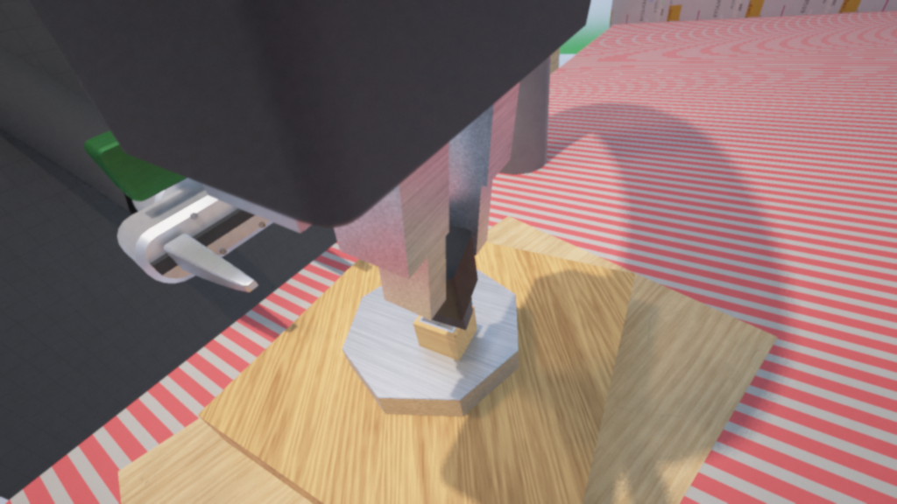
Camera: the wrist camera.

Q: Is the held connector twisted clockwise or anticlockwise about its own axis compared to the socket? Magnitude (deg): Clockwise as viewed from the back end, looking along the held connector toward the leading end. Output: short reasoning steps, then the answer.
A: Across its leading end, its midline runs from (435, 304) to (472, 314)
Matched to the socket, that would run from (436, 302) to (471, 316)
So it's rolled about 5° anticlockwise
Answer: 5° anticlockwise

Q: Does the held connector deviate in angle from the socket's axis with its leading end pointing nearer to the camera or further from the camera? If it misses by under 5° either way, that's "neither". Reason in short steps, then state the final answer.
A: If it were straight, the held connector would be seen about 43° from end-on
It's seen about 27° from end-on
Its back end leans 43 - 27 = 16° nearer to the camera, so its leading end points further from the camera
Answer: Further

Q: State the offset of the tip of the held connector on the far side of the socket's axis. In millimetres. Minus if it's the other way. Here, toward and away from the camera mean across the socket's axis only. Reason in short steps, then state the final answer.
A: Leading end at (453, 309), socket at (443, 314)
Gap along the axis ≈ 18.2 mm
Pushed straight in, it lands at (458, 336)
Its miss has a component of 24.8 px nearer to the camera
Scale that way ≈ 1.62 px/mm
Offset = 24.8 / 1.62 = 15.3 mm
Answer: -15.3

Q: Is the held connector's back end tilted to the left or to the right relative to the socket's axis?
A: Left

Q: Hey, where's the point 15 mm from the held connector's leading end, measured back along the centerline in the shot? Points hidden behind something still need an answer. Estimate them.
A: (448, 292)

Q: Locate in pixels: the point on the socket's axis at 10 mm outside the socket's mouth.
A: (440, 300)

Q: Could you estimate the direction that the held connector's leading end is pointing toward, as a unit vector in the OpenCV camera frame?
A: [0.13, 0.57, 0.81]

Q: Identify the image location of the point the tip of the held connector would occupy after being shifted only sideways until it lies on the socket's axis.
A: (438, 287)

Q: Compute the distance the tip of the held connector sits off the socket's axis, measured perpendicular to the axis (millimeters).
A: 16.0

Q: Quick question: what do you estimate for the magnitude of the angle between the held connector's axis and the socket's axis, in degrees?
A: 17
